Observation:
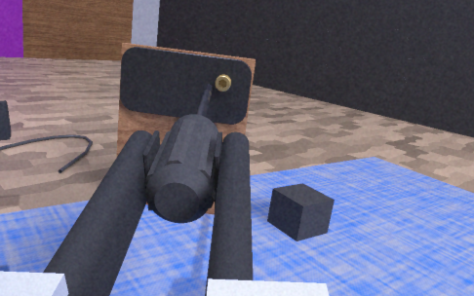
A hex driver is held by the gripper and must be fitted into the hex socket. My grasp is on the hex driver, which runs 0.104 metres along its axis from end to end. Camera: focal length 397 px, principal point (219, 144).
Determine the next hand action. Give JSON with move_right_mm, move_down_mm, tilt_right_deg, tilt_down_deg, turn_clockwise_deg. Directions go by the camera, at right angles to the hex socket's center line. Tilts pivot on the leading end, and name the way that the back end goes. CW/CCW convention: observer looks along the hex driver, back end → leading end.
{"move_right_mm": 6.4, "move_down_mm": -0.7, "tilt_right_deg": -2, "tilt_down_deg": -9, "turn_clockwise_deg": 6}
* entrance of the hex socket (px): (222, 83)
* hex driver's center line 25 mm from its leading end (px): (203, 104)
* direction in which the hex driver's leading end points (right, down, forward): [0.06, -0.42, 0.91]

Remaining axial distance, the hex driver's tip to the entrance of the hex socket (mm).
Can't tell exactly from nearly end-on: probably 4 to 26 mm. A side view would help.
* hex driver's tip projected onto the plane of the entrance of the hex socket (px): (210, 85)
